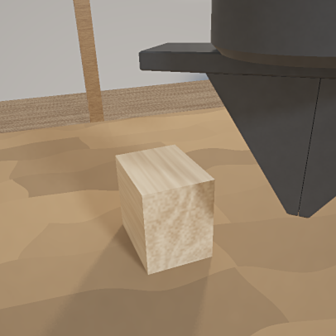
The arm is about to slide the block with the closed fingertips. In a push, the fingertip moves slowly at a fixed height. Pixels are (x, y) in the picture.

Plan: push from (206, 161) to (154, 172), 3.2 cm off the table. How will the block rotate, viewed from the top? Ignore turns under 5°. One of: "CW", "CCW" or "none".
CCW
